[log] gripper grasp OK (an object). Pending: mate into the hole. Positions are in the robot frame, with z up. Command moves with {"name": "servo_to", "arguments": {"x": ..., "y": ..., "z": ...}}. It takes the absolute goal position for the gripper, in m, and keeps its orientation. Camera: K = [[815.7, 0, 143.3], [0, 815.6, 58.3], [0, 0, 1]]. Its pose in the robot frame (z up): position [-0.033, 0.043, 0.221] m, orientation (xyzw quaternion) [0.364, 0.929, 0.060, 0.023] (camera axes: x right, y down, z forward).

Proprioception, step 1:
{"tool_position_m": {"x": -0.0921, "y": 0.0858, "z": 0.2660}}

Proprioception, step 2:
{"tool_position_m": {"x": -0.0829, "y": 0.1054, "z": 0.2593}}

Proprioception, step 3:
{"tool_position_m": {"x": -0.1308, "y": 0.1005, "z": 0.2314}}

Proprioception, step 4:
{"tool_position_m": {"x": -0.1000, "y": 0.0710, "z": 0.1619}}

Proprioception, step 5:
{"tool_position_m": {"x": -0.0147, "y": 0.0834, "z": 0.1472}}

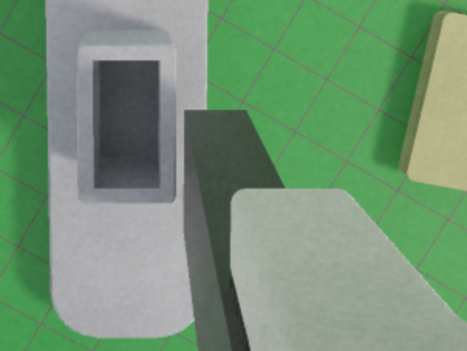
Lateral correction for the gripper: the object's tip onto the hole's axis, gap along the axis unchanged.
{"name": "servo_to", "arguments": {"x": -0.0085, "y": 0.0672, "z": 0.1472}}

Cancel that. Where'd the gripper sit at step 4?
{"x": -0.1000, "y": 0.0710, "z": 0.1619}
